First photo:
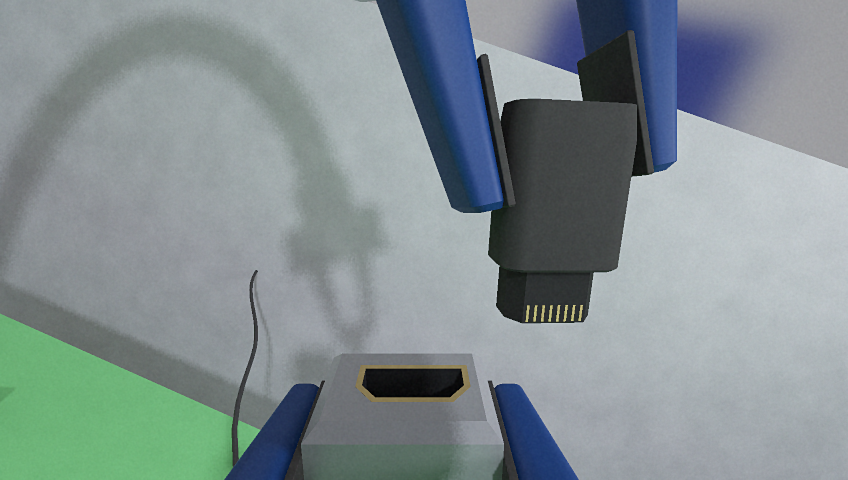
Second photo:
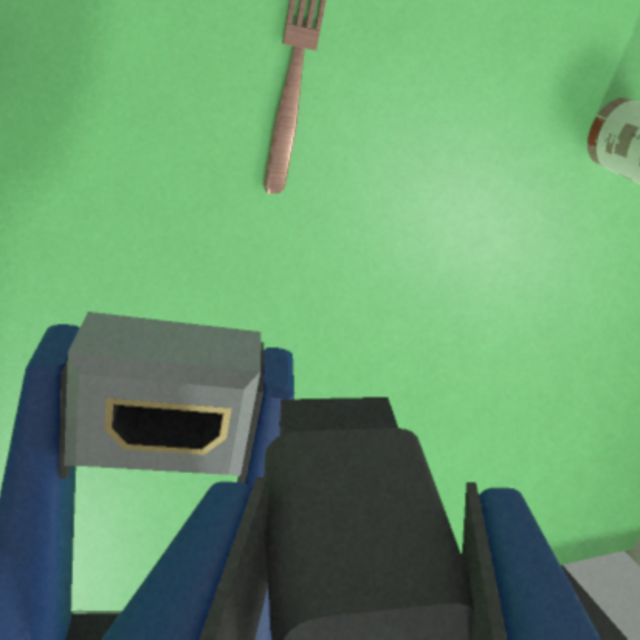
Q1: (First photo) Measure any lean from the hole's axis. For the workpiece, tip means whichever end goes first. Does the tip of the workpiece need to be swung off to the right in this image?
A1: Yes.
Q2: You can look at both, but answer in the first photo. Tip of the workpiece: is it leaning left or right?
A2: Left.
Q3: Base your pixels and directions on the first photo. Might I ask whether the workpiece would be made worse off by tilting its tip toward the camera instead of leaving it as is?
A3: Yes
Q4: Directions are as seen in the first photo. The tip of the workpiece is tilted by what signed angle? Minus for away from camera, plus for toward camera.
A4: +3°
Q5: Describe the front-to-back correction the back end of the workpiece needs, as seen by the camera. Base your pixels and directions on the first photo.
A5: Leaning toward the camera
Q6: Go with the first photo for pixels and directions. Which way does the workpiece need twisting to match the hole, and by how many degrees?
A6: Clockwise, 7°
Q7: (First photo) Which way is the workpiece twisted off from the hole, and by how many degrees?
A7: Counterclockwise, 7°
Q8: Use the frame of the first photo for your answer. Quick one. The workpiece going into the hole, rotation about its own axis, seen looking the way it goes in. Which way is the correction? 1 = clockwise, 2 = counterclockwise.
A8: 1
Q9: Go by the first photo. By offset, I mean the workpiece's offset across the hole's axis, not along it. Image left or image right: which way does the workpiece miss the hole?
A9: Image right
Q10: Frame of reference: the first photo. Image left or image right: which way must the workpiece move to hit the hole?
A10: Image left
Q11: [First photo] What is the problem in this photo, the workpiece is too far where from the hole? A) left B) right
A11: B
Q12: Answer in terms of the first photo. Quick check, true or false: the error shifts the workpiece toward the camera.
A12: False
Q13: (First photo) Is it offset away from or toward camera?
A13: Away
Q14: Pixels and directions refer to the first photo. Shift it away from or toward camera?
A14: Toward
